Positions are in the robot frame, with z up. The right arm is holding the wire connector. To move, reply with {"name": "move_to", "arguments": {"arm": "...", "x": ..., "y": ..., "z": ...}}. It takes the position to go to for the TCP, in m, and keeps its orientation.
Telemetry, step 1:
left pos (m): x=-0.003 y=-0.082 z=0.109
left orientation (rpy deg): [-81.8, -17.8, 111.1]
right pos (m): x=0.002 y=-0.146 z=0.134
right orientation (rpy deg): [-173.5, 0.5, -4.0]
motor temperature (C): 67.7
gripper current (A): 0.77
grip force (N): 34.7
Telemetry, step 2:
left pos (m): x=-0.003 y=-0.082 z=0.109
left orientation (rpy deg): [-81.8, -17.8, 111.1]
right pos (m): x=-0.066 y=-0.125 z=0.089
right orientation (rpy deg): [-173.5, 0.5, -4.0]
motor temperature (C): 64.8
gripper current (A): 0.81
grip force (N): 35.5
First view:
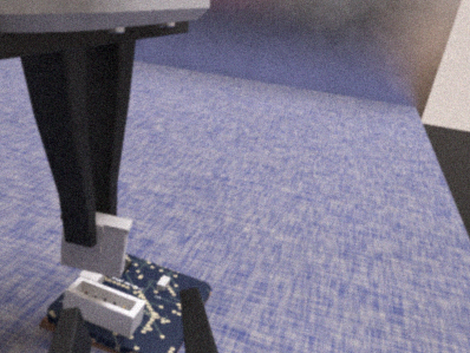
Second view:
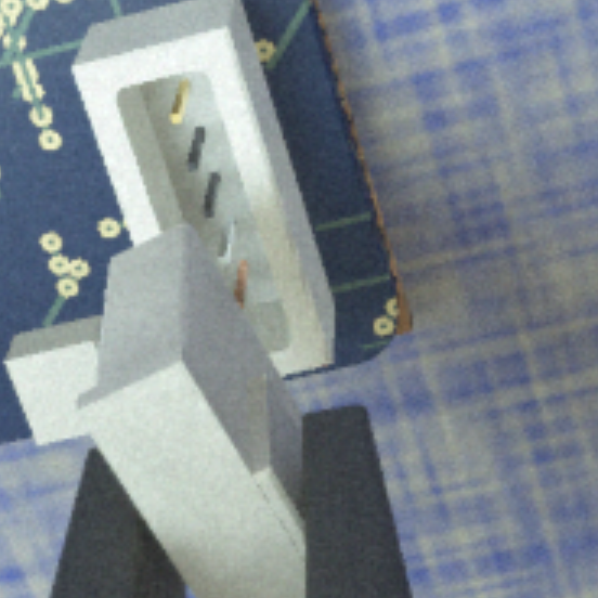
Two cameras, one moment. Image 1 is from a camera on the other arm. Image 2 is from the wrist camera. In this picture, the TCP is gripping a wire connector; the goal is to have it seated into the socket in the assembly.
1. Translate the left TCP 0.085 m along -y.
{"name": "move_to", "arguments": {"arm": "left", "x": -0.003, "y": -0.167, "z": 0.109}}
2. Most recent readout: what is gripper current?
0.81 A
